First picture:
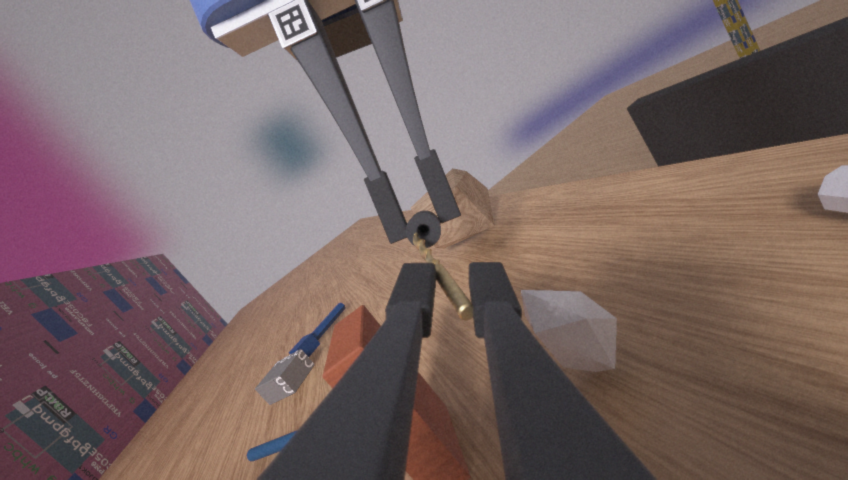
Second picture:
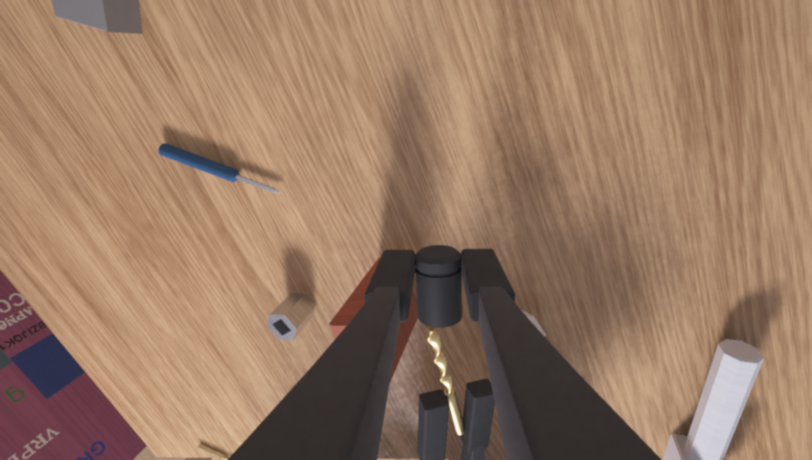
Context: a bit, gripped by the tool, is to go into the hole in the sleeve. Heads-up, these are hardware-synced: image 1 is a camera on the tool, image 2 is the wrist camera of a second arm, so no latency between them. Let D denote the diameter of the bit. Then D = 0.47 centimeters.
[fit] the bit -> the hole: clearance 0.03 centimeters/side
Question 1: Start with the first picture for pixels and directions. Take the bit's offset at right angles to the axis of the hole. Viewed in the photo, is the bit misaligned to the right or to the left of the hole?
Left
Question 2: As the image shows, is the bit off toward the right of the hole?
No
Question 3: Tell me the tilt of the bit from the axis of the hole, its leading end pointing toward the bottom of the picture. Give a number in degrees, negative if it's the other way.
-10
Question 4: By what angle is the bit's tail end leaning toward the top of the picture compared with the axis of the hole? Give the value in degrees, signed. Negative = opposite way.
-10
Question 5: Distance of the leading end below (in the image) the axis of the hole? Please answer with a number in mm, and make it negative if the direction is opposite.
2.4
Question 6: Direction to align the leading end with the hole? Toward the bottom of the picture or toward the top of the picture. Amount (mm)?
up, 2.4 mm
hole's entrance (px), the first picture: [423, 230]
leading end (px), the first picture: [416, 237]
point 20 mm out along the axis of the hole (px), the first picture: [421, 236]
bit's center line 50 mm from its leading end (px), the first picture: [448, 285]
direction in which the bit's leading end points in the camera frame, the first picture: [-0.22, -0.30, 0.93]
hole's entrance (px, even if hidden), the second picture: [439, 315]
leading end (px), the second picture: [430, 326]
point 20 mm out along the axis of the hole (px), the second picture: [441, 363]
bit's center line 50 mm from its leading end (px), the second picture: [454, 407]
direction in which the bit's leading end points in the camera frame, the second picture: [-0.24, -0.83, -0.51]
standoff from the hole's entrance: 5.3 mm
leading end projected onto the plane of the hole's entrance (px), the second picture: [429, 313]
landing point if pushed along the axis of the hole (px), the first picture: [416, 236]
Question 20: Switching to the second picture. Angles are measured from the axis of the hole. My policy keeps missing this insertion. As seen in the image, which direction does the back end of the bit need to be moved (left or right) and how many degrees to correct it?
Left, 10 degrees
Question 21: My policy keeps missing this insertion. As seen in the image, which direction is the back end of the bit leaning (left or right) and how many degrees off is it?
Right, 10 degrees
